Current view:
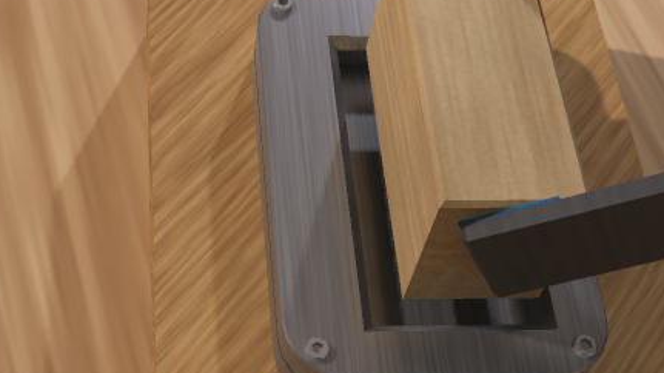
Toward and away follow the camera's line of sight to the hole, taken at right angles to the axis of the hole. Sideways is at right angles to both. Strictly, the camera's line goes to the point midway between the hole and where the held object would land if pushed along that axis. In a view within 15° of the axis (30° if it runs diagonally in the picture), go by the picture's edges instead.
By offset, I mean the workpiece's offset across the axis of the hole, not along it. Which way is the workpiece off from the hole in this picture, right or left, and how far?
Right, 2 mm
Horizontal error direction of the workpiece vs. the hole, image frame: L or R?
R
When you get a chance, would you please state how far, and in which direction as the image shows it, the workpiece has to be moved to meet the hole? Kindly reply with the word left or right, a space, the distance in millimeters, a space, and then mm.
left 2 mm
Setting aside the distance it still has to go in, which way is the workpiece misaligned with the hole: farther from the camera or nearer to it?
Farther
